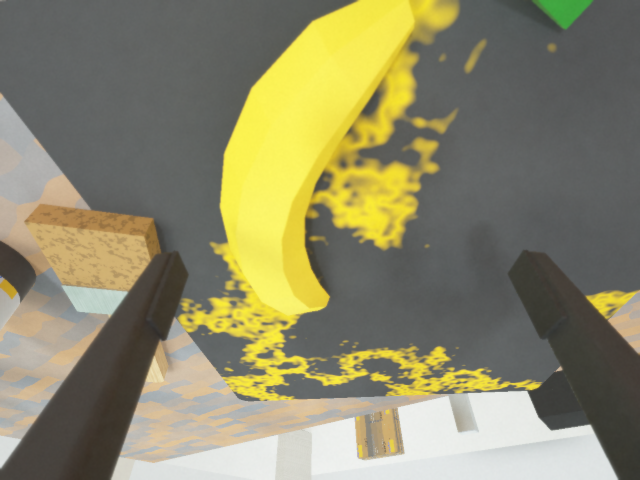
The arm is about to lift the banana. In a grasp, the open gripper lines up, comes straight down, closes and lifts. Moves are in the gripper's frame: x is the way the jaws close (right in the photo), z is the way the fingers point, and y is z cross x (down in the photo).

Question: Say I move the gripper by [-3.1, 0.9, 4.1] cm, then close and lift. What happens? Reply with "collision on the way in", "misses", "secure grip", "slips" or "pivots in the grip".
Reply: secure grip

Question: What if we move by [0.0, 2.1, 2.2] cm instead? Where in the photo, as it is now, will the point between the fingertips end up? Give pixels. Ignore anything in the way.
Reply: [342, 254]

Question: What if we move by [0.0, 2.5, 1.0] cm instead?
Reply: [343, 284]
